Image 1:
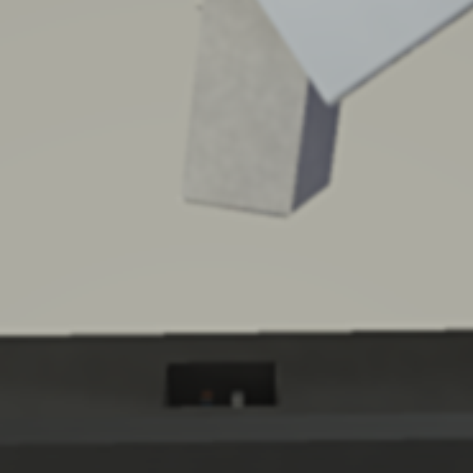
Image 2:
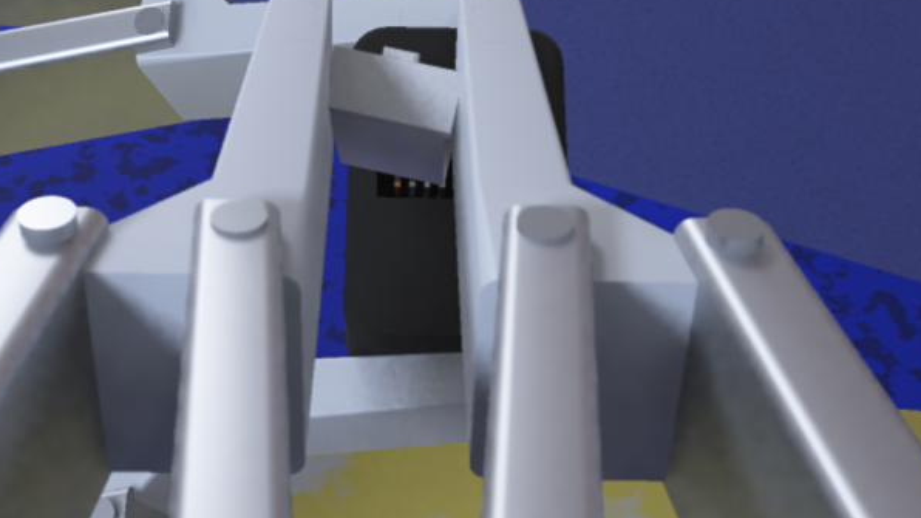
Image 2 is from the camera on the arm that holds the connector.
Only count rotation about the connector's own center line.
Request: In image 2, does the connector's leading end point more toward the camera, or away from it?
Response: Away
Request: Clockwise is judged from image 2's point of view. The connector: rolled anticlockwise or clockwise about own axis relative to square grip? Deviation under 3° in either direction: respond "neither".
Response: Clockwise
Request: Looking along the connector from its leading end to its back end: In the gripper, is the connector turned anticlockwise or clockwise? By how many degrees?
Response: Anticlockwise, 12°
